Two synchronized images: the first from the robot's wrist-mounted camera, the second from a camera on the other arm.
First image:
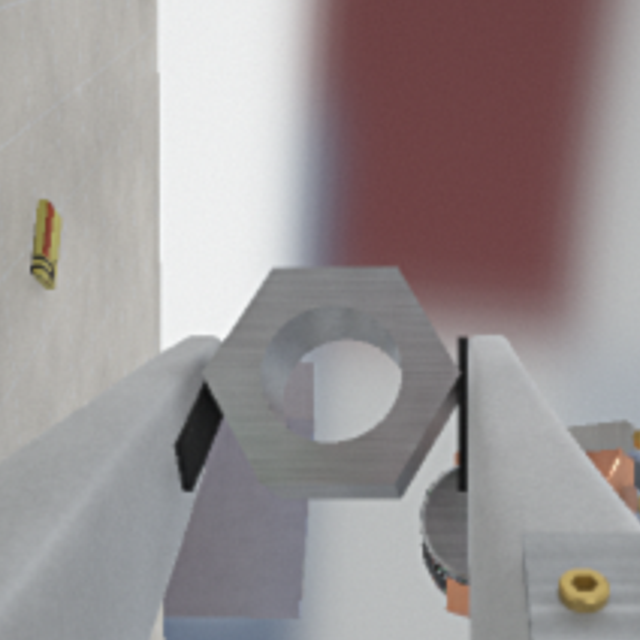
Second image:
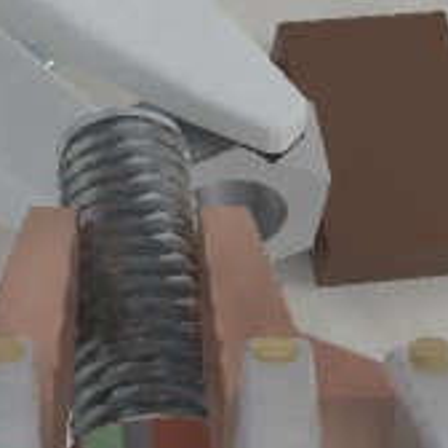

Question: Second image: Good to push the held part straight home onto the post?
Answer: No. Move the held part 15.1 mm to the left and 24.4 mm toward the viewer. Then push it straight on.
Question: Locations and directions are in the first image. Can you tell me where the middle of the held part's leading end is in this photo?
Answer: (345, 400)
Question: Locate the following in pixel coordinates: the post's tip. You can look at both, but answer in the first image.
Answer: (481, 518)
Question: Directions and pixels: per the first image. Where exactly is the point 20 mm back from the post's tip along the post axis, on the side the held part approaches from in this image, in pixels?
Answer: (484, 503)
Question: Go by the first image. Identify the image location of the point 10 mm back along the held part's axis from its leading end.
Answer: (337, 384)
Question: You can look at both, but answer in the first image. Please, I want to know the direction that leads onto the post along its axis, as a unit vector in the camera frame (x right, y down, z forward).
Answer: [0.00, 0.24, 0.97]
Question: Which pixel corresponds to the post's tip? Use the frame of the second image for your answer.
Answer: (122, 148)
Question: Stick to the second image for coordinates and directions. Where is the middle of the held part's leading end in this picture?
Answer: (227, 218)
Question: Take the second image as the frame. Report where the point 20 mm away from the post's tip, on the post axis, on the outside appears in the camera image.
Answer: (113, 53)
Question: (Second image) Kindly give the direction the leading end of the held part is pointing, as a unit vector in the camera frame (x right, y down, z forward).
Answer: [0.08, 0.77, -0.64]
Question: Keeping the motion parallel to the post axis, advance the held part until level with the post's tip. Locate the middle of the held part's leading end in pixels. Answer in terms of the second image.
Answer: (229, 232)
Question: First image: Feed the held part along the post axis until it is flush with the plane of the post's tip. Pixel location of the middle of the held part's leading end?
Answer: (347, 404)
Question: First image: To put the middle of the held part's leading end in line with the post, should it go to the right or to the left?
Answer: right
